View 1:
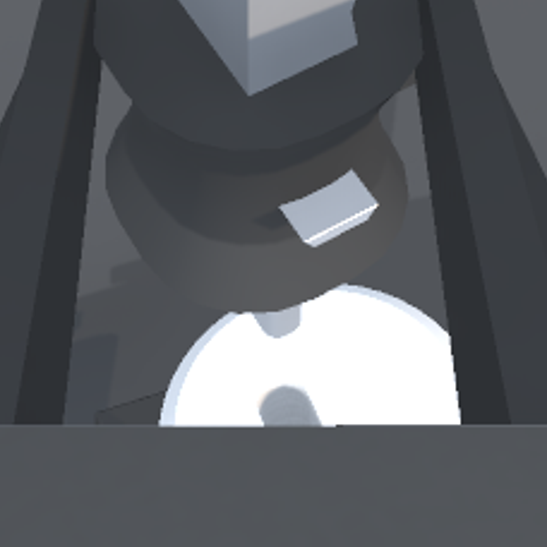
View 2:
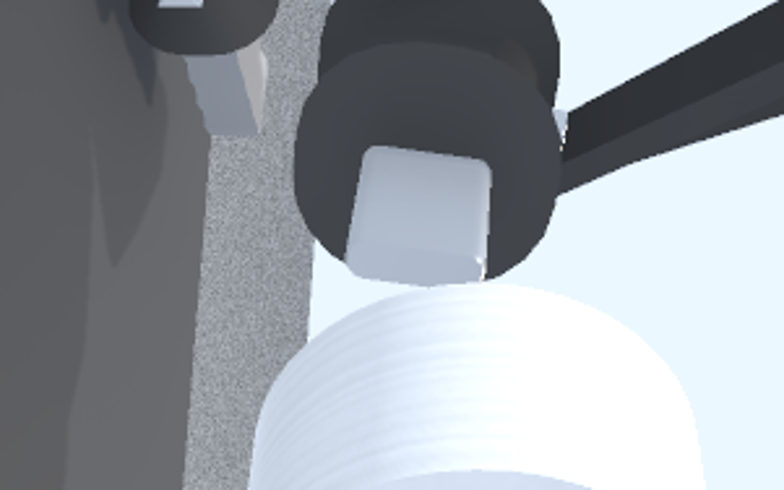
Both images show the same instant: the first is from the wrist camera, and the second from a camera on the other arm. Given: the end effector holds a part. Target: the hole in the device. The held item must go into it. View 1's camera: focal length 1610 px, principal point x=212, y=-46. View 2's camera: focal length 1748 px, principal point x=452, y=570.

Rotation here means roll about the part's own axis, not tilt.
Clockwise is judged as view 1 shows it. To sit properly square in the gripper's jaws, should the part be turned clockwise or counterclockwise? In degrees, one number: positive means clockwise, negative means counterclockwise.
30.1
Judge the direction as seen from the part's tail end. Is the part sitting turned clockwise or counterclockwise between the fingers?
counterclockwise
